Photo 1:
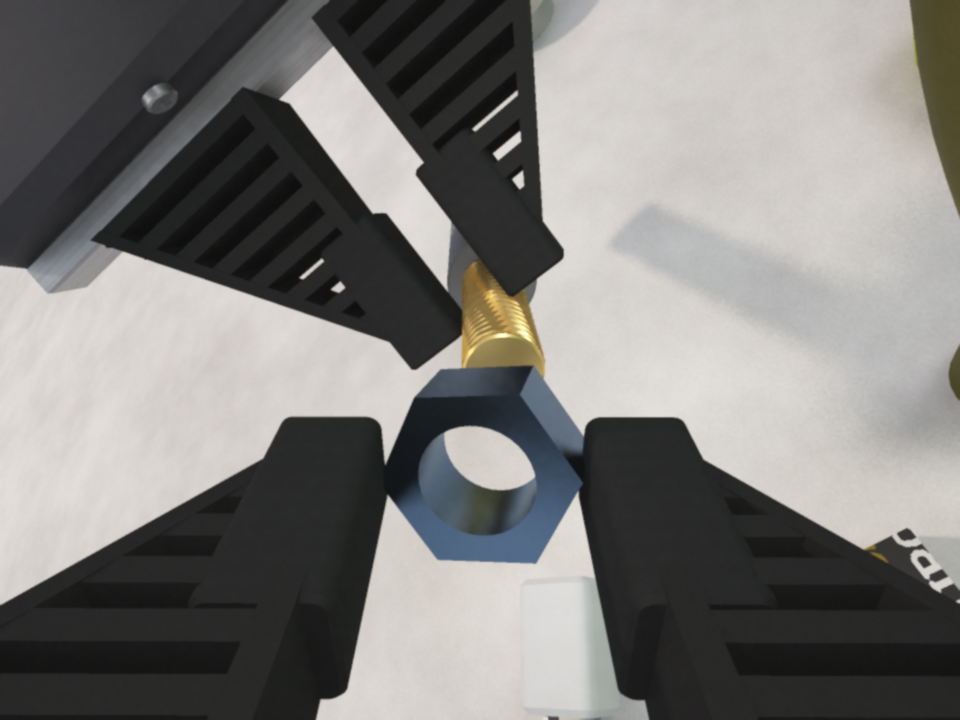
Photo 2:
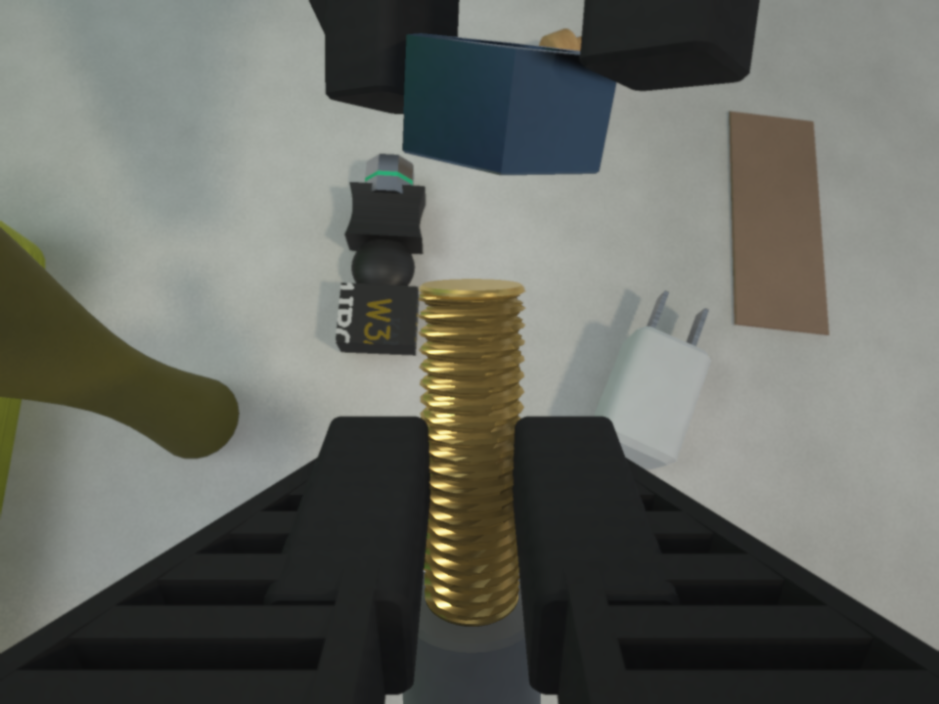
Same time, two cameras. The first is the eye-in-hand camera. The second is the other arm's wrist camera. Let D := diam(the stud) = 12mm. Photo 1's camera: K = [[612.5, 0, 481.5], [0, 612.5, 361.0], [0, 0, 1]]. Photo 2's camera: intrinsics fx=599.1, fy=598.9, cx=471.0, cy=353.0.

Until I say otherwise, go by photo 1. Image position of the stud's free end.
[504, 372]
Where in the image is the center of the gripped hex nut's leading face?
[495, 442]
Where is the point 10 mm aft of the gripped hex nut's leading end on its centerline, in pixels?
[476, 481]
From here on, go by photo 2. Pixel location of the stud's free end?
[471, 284]
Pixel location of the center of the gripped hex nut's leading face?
[500, 153]
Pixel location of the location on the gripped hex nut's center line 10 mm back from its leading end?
[512, 47]
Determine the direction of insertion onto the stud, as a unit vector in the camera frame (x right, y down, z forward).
[0.00, 0.97, 0.23]
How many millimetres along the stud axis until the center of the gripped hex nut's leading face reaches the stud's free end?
13.6 mm
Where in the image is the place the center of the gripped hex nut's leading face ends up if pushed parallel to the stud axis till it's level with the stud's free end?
[499, 283]
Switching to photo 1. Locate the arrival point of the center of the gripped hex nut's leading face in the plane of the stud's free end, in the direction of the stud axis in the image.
[490, 388]
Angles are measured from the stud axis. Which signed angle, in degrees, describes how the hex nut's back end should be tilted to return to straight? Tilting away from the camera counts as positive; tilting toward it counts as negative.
+10°
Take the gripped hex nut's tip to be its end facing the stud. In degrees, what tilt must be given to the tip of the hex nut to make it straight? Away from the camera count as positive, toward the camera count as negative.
-10°
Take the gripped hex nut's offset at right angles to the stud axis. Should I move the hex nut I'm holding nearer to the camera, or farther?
I should move it nearer.
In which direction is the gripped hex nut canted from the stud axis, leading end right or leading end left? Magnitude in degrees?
13° right
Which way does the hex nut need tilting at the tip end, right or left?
Left
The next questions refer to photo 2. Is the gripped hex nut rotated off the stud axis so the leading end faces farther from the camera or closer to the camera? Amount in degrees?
15° farther
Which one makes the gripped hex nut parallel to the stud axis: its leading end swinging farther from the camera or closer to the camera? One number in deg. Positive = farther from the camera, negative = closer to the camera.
-15
